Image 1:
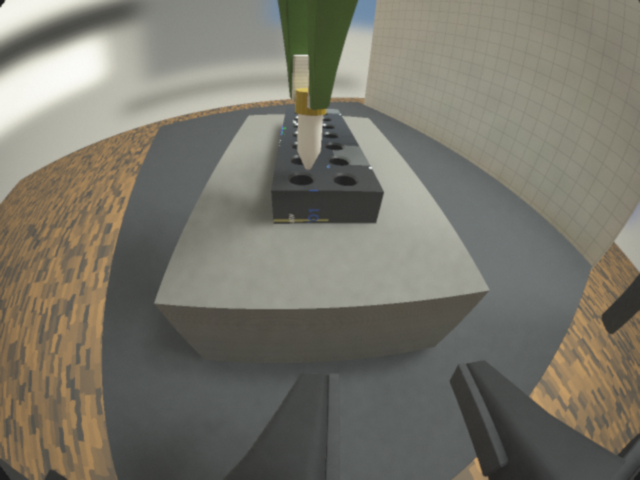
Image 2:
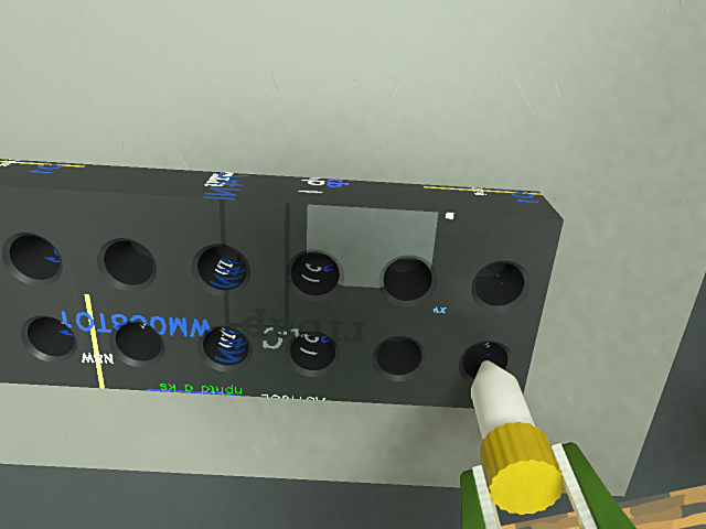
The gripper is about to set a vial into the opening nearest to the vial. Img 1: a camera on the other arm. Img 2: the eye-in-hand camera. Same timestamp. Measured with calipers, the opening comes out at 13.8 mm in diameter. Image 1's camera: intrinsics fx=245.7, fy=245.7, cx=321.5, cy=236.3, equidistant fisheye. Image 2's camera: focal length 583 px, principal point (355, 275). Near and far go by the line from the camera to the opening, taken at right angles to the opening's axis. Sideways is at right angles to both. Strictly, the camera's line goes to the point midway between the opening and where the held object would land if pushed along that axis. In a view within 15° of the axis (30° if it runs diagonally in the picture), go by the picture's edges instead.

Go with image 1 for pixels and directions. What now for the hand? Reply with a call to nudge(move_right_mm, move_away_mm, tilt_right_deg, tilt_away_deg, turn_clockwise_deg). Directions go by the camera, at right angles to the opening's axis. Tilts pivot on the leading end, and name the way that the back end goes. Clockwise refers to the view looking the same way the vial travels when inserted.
nudge(-3.6, -1.7, 0, 0, 0)
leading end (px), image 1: (308, 168)
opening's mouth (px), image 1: (301, 178)
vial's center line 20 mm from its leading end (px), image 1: (309, 136)
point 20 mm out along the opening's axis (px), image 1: (302, 147)
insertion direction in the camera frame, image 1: [-0.07, 0.73, 0.68]
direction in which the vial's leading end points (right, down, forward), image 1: [-0.07, 0.73, 0.68]
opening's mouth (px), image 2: (486, 363)
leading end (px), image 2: (486, 365)
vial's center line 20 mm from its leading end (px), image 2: (501, 410)
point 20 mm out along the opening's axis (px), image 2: (500, 406)
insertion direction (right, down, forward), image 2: [0.01, -0.44, 0.90]
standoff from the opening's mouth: 6 mm
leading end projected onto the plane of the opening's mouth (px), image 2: (482, 353)
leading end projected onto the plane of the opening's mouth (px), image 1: (307, 177)
